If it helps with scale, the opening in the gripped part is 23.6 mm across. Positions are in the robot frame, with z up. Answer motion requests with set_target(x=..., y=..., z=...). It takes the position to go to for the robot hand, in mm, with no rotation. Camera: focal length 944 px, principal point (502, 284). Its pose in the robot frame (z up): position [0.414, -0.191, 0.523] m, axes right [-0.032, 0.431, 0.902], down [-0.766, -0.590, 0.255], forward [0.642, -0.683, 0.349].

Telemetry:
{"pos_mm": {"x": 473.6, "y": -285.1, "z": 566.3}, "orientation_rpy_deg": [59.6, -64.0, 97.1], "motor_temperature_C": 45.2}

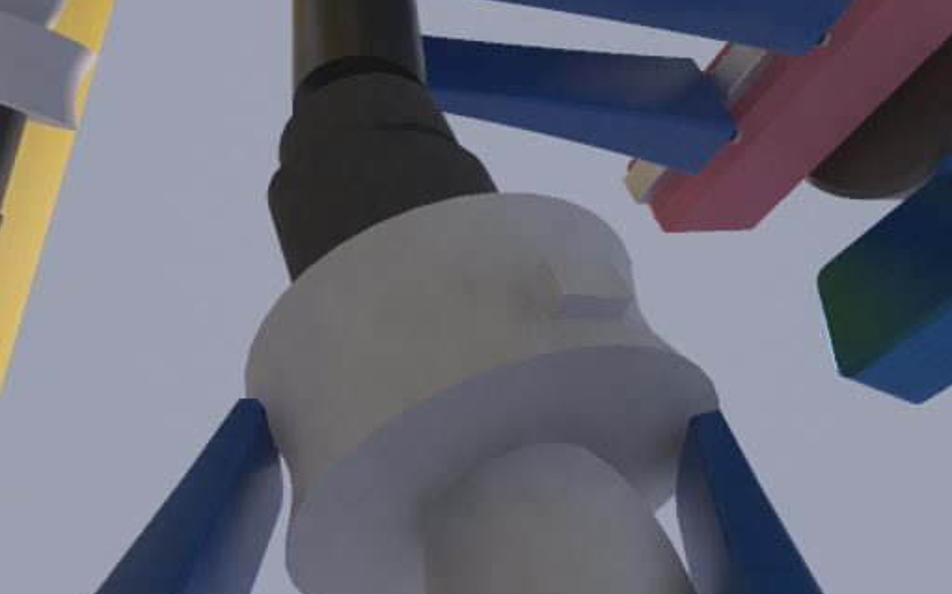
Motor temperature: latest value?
45.2 C
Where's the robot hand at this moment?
{"x": 473.6, "y": -285.1, "z": 566.3}
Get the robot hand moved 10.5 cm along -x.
set_target(x=368.6, y=-285.1, z=566.3)
